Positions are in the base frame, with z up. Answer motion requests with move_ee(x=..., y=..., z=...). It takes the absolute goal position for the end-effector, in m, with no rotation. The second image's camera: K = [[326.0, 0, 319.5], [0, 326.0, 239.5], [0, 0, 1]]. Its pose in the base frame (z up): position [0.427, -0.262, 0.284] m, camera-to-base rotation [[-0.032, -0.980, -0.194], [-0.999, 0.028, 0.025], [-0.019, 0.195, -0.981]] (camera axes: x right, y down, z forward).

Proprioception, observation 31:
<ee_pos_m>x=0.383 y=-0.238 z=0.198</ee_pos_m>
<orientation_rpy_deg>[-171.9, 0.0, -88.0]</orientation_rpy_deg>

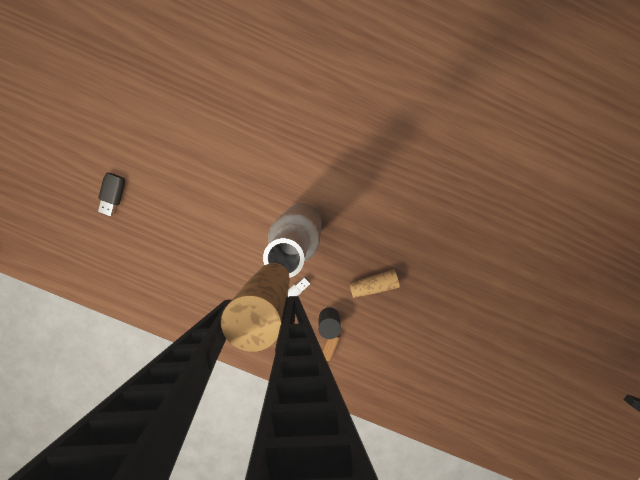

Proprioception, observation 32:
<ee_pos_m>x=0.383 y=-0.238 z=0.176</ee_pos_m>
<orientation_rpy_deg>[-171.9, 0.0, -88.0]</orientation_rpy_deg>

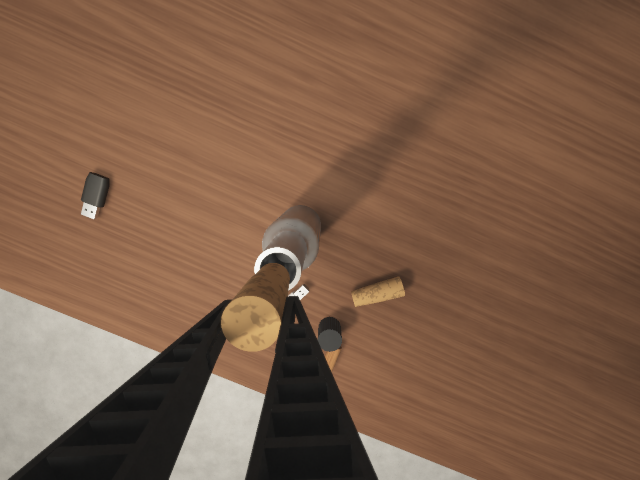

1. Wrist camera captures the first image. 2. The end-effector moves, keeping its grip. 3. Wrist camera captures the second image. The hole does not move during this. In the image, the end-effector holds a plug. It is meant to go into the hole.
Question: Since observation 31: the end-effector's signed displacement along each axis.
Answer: x=0.000 y=0.000 z=-0.022

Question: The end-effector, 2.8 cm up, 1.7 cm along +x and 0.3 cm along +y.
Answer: move_ee(x=0.400, y=-0.235, z=0.204)
